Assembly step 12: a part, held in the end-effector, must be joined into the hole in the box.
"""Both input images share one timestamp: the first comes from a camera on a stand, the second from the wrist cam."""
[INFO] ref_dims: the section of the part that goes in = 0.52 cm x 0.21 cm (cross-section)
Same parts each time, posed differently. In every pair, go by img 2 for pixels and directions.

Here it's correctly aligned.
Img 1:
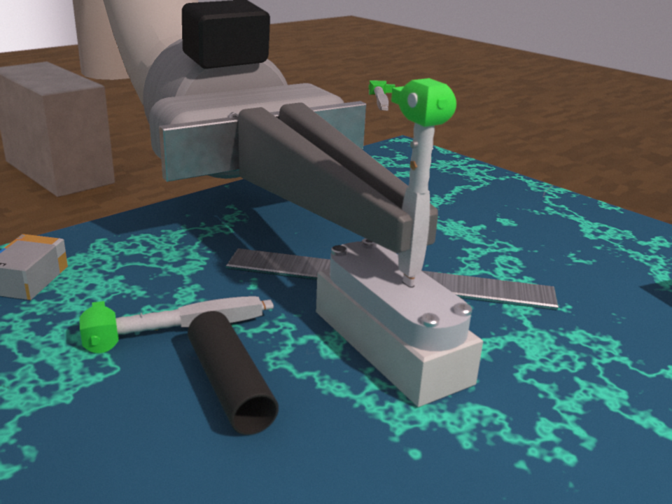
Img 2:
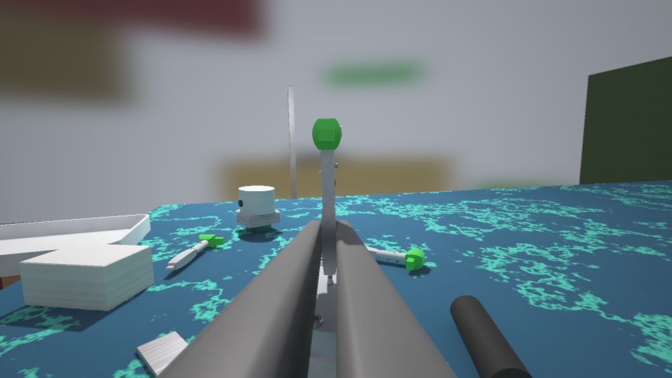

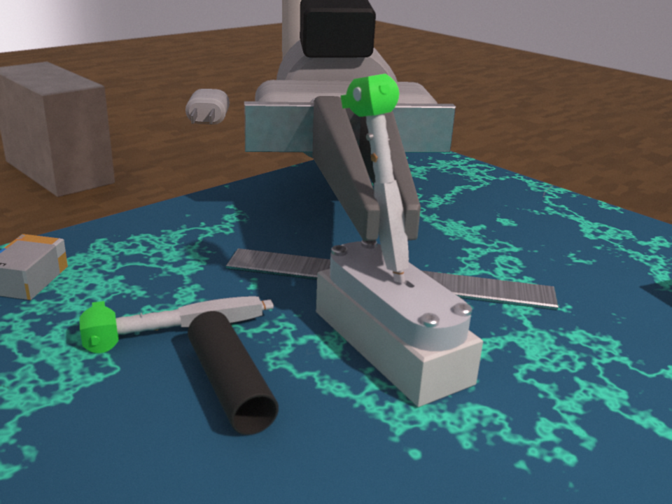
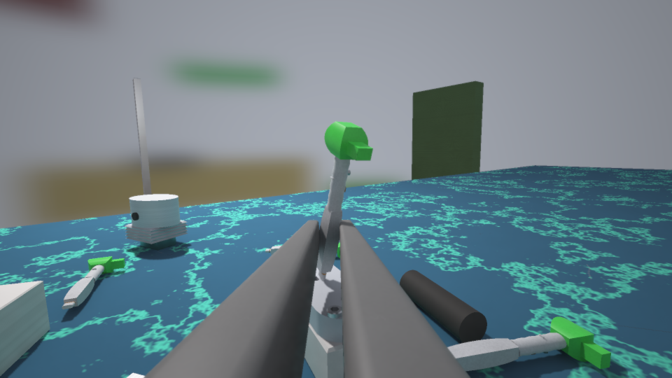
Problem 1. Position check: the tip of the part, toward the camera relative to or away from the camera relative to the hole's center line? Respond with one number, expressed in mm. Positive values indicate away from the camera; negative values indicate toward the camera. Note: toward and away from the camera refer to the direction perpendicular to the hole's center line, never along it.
-0.7
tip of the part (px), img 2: [321, 276]
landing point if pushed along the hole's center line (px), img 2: [321, 278]

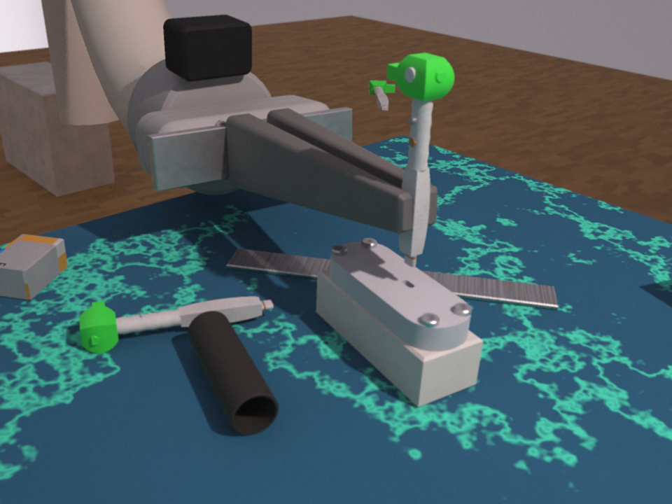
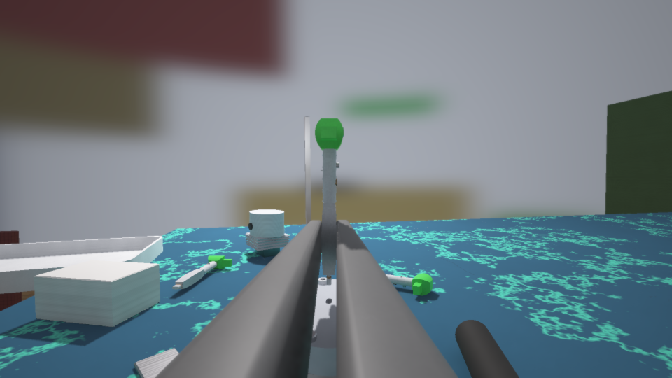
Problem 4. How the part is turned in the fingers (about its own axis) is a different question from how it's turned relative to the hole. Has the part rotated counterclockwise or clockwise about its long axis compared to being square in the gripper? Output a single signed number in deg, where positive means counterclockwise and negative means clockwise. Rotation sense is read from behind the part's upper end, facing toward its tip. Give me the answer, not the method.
0
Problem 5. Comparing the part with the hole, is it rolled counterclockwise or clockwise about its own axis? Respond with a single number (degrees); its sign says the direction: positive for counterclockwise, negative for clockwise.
3
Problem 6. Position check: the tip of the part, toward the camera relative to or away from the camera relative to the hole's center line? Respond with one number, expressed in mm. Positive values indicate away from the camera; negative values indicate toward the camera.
0.0
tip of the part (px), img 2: [329, 283]
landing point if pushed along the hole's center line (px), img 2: [329, 301]

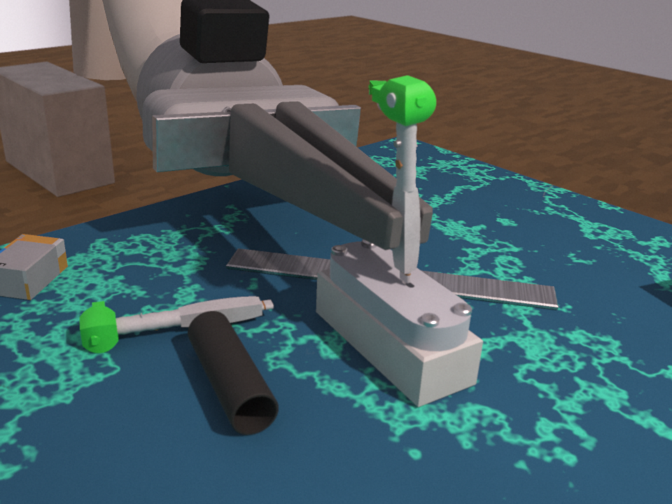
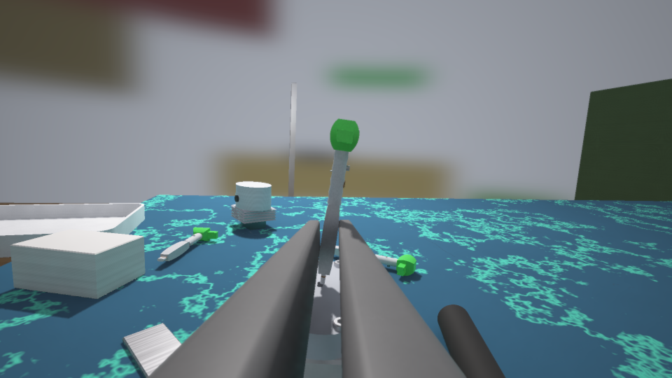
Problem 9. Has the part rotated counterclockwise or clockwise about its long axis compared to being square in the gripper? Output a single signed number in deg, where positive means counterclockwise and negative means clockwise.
0
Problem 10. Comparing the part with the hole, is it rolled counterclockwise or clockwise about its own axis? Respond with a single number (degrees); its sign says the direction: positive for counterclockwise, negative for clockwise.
0
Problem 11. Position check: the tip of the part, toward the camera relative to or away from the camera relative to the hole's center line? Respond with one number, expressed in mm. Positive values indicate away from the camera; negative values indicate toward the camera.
-0.8
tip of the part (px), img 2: [322, 281]
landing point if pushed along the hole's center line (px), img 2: [322, 285]
